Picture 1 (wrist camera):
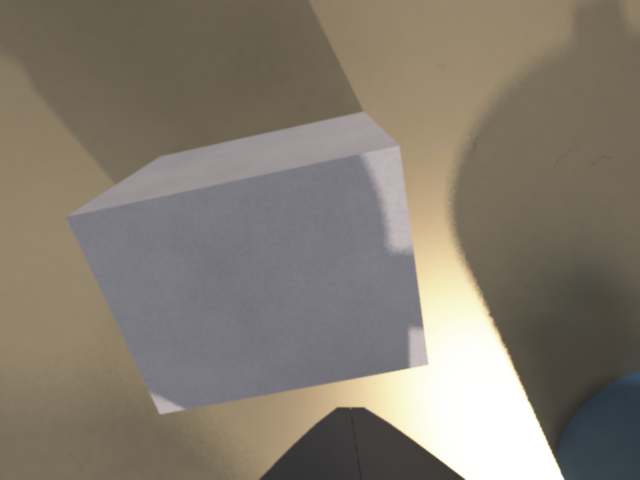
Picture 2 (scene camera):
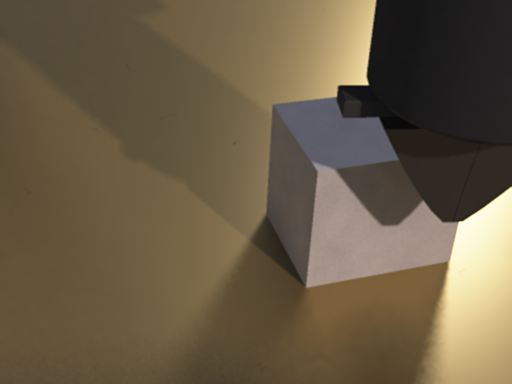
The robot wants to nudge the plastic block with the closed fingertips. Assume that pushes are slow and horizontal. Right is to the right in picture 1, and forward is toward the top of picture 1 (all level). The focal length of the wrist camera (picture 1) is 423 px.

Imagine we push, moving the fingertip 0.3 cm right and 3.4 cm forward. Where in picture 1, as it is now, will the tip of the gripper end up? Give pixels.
[365, 305]

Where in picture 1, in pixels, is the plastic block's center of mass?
[274, 244]

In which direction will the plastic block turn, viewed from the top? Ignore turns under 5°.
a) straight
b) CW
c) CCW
c

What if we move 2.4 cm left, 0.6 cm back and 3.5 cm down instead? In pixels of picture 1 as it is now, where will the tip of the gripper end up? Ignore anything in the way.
[272, 352]

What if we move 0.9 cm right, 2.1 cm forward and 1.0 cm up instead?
[397, 380]
